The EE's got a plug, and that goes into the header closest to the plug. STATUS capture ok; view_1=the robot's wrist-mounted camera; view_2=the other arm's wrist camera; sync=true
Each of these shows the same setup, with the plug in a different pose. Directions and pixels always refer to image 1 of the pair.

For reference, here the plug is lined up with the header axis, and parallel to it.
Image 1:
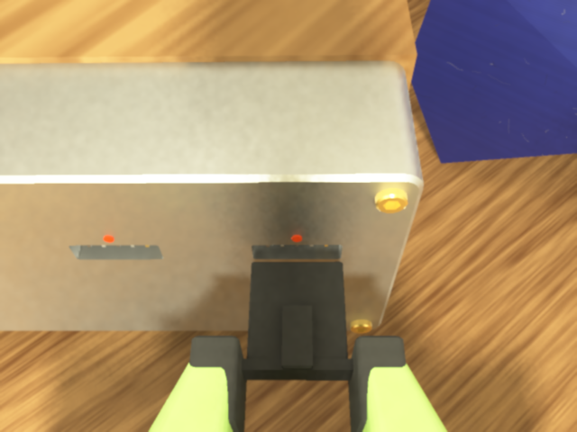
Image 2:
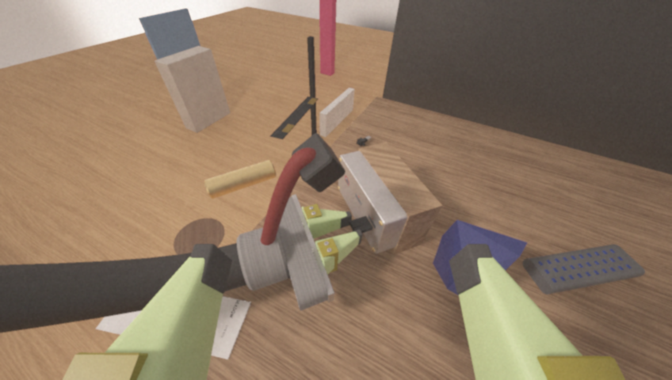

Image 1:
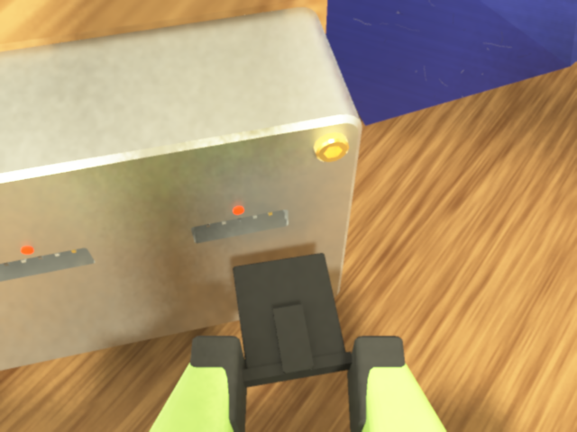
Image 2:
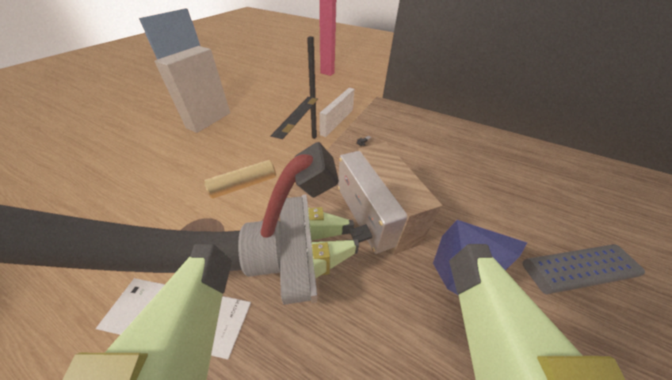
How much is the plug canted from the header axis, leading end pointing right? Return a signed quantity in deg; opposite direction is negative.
3
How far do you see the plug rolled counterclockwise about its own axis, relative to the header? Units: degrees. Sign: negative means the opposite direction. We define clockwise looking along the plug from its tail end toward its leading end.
0
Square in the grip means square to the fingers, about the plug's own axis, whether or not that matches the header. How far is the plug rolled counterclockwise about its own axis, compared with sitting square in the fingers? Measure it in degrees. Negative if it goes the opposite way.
-1
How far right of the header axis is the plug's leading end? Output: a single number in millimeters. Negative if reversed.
5
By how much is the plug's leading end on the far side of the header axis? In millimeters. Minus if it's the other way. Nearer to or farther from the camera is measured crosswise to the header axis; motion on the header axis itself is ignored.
9
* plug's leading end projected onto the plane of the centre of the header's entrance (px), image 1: [273, 243]
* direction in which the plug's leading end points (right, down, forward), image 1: [-0.17, -0.87, 0.45]
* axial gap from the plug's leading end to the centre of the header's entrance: 5 mm

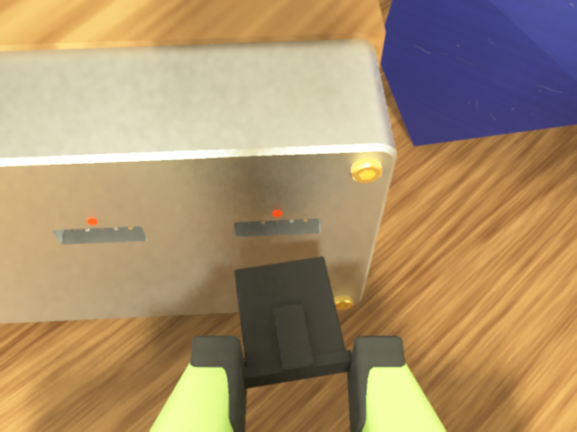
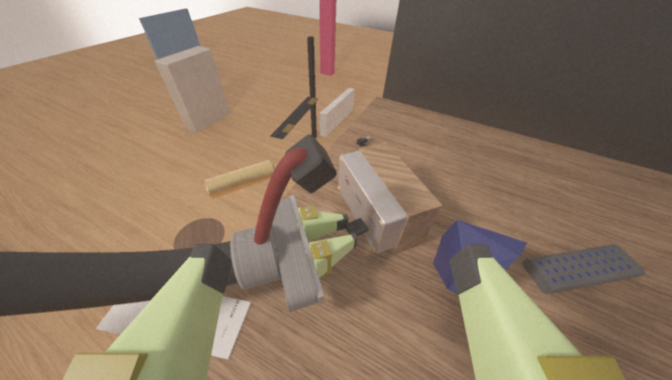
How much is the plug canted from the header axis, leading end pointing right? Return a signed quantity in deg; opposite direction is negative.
-6
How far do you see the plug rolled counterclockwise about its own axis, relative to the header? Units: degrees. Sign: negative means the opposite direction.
1
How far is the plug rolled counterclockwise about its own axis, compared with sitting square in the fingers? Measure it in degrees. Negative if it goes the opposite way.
0
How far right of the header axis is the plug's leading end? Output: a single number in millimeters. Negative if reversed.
0
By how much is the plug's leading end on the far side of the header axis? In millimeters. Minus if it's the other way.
0
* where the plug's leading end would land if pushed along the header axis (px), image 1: [277, 228]
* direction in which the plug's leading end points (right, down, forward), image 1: [-0.16, -0.82, 0.55]
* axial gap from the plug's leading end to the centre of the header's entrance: 10 mm

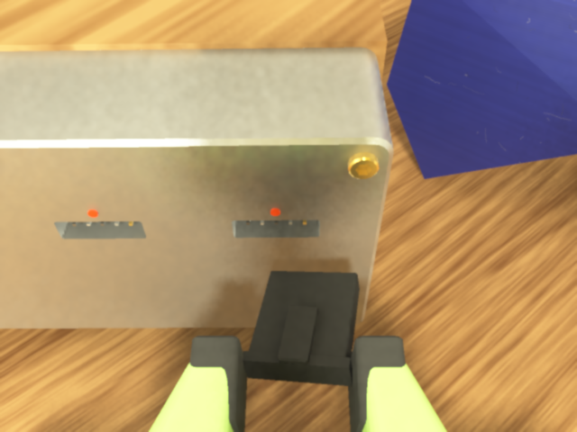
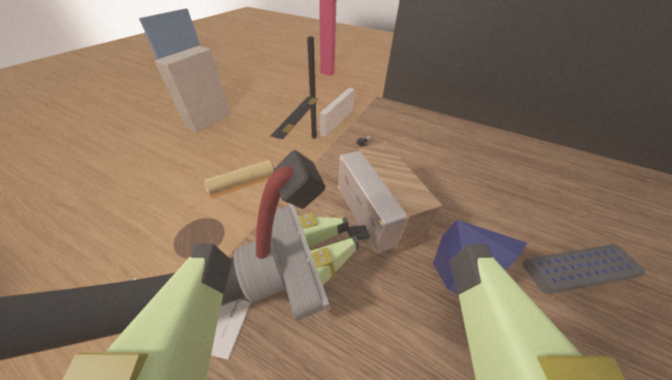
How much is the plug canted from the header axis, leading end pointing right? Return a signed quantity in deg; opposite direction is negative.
11
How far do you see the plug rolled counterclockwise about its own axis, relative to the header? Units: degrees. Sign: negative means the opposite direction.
10
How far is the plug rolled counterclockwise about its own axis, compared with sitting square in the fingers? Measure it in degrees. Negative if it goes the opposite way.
10
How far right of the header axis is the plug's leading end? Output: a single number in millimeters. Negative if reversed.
8
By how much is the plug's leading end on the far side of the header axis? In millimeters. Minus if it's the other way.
5
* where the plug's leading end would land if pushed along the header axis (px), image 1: [313, 243]
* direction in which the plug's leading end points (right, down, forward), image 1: [0.19, -0.68, 0.71]
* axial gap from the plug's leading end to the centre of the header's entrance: 9 mm

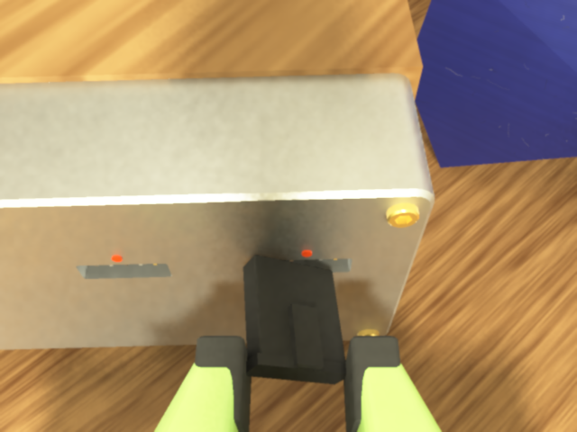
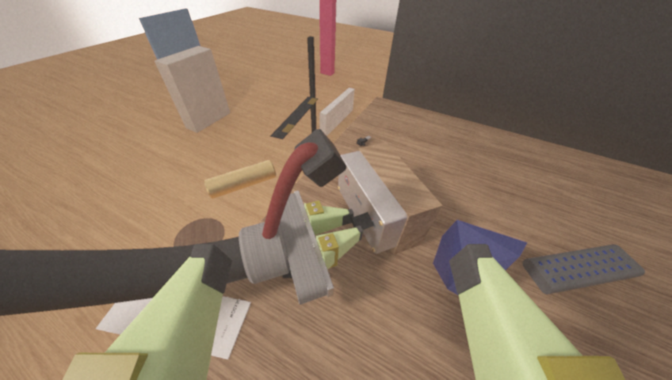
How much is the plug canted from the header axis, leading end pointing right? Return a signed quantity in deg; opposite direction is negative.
-4
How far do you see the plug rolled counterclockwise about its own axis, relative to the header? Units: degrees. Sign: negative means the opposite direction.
-30
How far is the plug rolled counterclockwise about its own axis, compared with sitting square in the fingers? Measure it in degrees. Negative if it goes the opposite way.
-30
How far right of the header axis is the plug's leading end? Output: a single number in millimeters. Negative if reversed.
-4
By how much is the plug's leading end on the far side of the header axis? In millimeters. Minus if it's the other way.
-1
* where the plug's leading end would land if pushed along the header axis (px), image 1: [288, 264]
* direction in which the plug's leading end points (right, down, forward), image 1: [-0.09, -0.82, 0.56]
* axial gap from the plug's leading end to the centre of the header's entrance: 1 mm

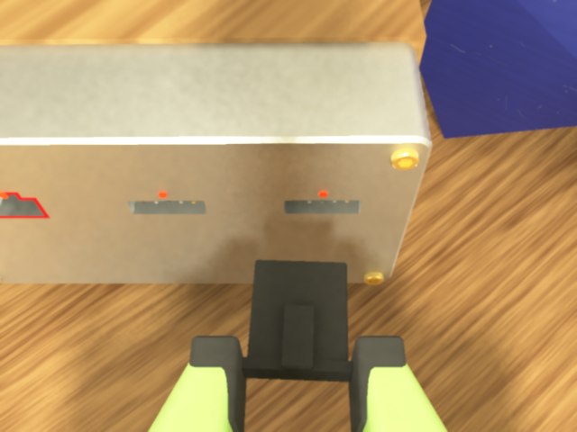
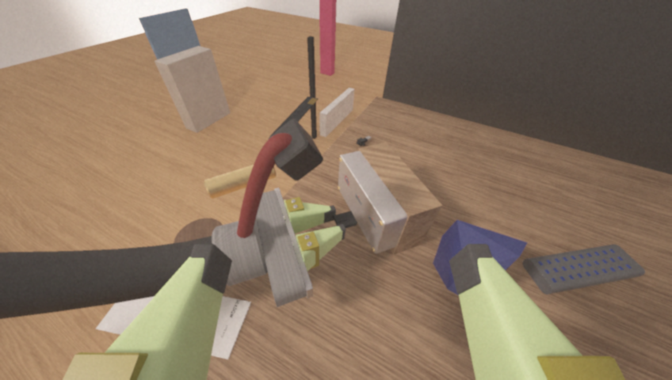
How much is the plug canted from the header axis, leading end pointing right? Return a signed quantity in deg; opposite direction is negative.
2
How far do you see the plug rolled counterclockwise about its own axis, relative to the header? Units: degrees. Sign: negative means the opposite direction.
0
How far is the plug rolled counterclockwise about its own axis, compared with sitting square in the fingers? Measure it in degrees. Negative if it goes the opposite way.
0
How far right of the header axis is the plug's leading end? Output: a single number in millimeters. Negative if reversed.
-5
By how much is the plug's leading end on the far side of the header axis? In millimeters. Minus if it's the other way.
-11
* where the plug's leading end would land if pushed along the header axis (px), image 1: [300, 178]
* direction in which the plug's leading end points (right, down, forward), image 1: [0.04, -0.84, 0.54]
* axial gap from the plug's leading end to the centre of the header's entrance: 22 mm
